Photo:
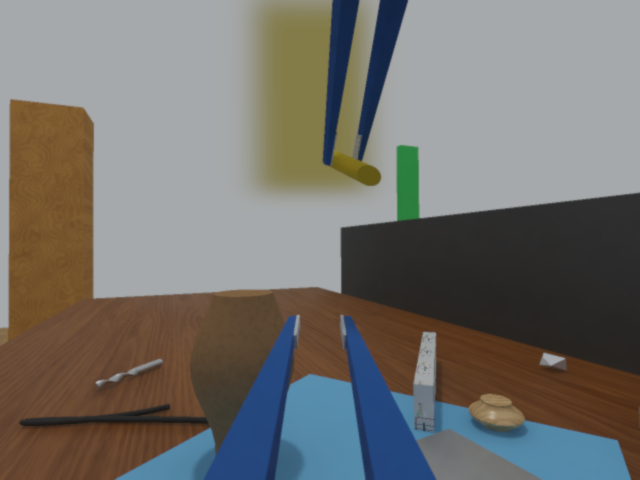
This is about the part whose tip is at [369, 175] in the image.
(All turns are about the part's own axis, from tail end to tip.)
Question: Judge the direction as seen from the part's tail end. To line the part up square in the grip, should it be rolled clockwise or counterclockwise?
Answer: Clockwise
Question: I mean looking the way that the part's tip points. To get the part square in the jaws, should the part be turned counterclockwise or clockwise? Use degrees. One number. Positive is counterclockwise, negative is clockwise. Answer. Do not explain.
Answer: -16
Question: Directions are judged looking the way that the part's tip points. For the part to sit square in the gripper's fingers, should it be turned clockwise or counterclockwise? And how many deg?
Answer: 16° clockwise
